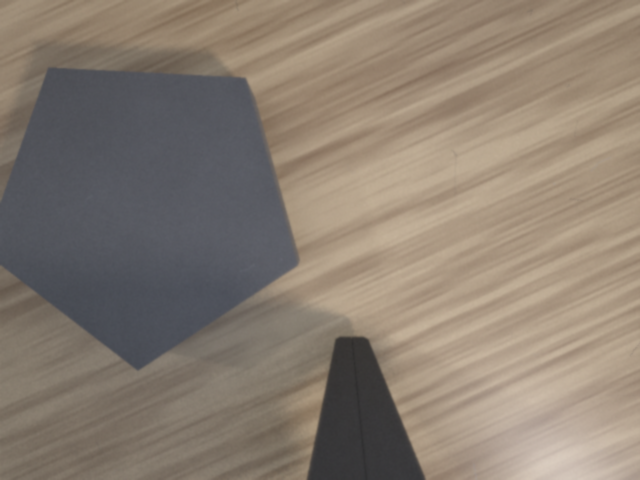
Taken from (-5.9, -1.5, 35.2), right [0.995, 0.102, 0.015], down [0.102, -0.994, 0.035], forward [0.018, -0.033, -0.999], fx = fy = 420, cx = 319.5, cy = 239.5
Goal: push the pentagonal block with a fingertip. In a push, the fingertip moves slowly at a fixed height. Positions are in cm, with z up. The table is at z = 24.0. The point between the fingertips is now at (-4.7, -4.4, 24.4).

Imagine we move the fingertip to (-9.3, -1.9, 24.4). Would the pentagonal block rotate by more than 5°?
No

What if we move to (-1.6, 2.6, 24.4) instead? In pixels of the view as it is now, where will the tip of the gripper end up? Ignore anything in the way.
(499, 81)
